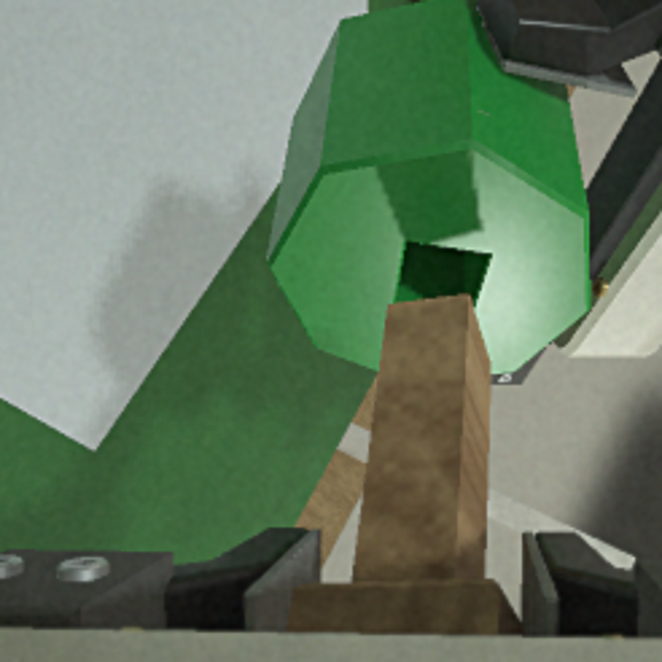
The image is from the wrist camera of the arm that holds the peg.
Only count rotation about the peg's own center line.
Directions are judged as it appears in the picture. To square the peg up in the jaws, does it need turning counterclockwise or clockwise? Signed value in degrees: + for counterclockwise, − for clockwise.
-13

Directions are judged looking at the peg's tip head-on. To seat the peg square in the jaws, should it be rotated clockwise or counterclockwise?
Counterclockwise

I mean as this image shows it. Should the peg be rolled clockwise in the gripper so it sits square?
Yes

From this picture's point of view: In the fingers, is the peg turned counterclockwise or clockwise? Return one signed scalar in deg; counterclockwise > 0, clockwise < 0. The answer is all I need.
13
